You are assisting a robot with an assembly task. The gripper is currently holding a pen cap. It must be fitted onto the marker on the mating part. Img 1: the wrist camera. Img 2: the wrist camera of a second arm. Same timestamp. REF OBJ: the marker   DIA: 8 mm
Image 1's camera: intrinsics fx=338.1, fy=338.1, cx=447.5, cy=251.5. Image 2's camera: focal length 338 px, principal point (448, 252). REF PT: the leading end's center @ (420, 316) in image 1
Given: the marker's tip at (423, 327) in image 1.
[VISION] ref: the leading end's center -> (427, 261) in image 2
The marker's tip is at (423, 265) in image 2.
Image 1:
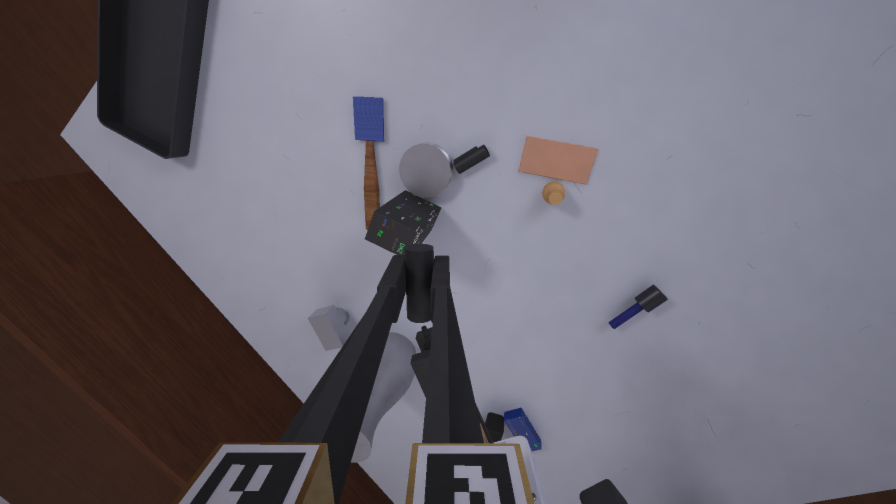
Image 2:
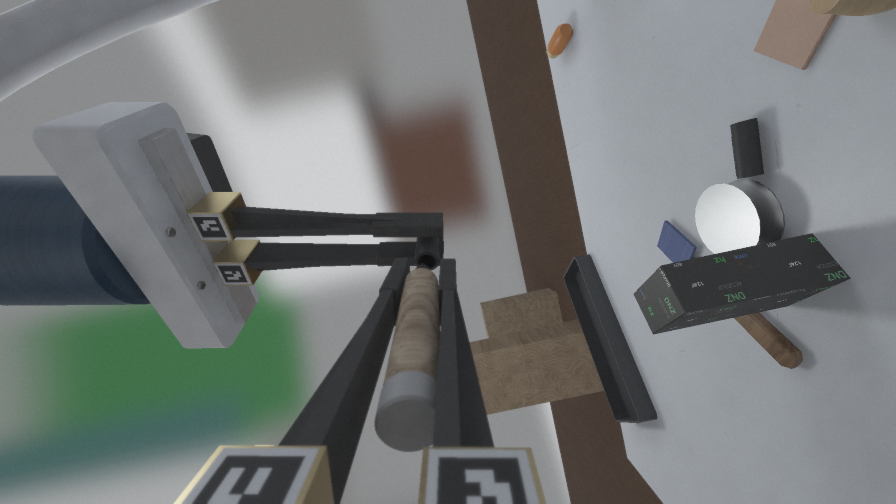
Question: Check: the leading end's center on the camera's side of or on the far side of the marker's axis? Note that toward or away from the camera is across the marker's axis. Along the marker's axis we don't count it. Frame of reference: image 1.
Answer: far side
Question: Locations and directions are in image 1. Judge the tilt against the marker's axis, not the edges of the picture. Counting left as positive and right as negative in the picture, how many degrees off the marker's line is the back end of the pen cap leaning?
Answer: -20°
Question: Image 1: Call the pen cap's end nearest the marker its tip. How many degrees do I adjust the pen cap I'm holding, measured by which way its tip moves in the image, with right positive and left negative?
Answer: 20°
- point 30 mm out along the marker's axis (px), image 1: (398, 270)
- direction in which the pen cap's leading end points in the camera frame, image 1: [-0.01, 0.96, 0.29]
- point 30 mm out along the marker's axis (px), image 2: (424, 248)
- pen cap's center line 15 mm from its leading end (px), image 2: (427, 244)
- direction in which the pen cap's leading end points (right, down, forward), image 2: [0.02, 0.60, -0.80]
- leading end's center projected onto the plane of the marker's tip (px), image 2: (426, 264)
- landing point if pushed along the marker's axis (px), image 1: (424, 324)
